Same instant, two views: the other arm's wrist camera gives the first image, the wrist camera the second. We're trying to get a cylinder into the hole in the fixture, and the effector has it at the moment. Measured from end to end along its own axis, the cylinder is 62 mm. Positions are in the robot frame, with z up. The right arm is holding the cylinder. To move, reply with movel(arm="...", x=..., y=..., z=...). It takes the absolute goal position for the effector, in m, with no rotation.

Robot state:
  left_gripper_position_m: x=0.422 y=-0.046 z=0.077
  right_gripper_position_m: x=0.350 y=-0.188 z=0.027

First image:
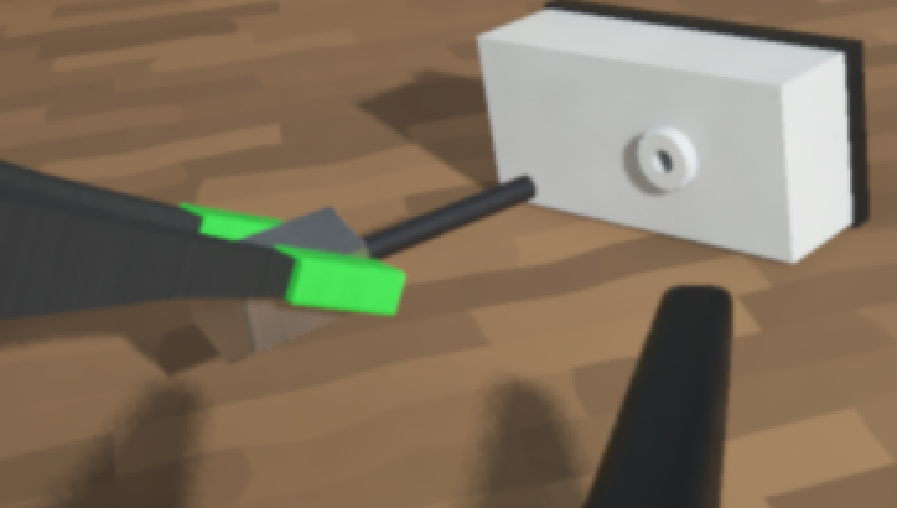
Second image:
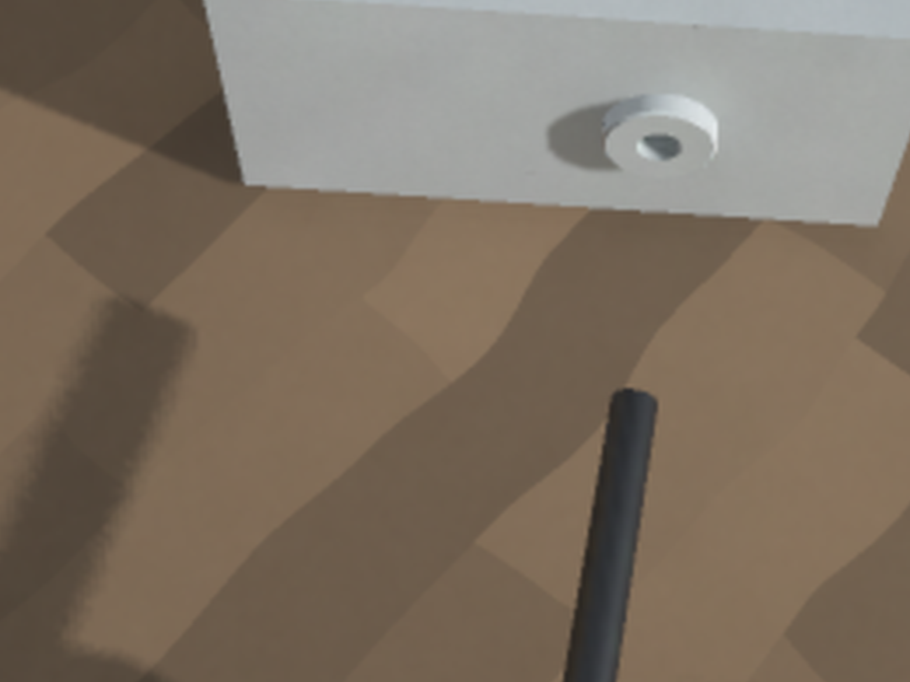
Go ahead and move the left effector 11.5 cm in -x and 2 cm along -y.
movel(arm="left", x=0.307, y=-0.066, z=0.077)
